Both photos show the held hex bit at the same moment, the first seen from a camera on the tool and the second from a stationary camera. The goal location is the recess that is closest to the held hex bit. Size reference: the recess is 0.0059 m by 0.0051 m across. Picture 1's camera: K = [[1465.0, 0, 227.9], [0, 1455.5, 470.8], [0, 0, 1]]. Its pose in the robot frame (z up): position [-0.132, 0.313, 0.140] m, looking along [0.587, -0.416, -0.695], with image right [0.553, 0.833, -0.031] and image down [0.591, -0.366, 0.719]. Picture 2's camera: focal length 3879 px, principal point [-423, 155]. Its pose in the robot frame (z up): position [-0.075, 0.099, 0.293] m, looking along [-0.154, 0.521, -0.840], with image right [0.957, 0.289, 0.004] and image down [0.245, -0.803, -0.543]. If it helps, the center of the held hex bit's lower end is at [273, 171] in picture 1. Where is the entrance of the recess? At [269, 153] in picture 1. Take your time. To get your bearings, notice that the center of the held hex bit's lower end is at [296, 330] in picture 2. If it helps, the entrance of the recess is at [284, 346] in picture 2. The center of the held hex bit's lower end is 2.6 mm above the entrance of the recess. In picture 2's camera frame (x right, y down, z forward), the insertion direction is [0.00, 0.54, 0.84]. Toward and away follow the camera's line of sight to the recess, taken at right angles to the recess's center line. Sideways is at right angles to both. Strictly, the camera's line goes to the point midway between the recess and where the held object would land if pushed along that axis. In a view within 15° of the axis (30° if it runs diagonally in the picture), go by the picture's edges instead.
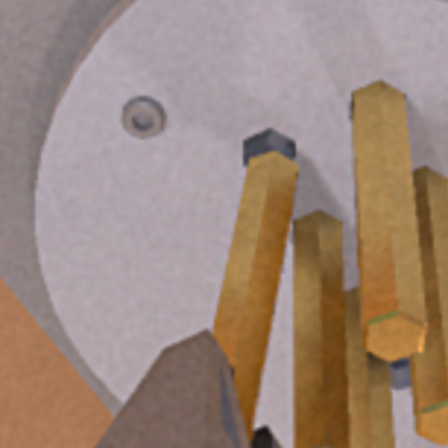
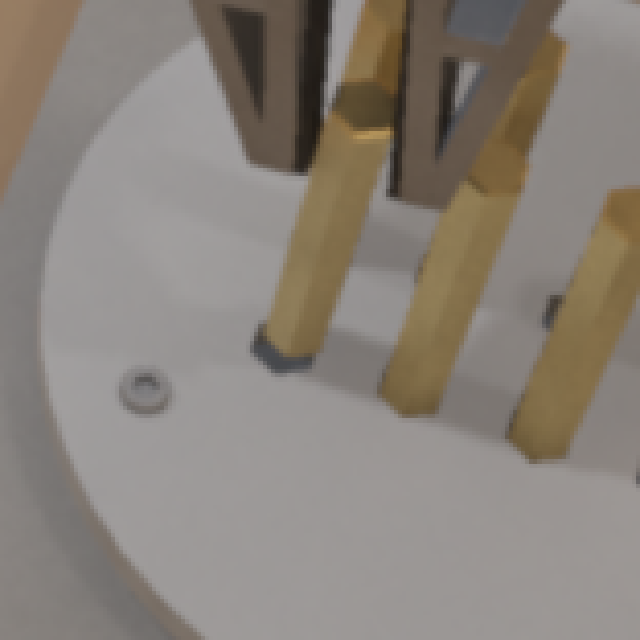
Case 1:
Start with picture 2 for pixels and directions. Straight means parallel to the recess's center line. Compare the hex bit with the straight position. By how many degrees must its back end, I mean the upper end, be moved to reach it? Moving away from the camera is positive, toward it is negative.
+7°

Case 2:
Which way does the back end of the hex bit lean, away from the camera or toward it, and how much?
Toward the camera, 7 degrees.

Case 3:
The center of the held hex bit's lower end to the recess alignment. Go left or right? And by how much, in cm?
0.05 cm left
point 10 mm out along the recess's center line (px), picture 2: [304, 283]
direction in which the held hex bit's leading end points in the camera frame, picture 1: [0.14, -0.75, 0.64]
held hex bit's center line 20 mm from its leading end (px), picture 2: [329, 225]
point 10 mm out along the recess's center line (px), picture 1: [267, 214]
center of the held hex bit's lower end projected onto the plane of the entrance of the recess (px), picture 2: [291, 346]
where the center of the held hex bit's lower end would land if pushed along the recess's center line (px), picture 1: [273, 156]
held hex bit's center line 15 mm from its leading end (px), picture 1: [253, 275]

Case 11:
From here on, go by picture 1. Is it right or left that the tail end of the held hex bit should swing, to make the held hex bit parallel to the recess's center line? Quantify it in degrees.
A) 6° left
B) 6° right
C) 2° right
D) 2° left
B

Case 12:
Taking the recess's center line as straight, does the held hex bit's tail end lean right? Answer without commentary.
no
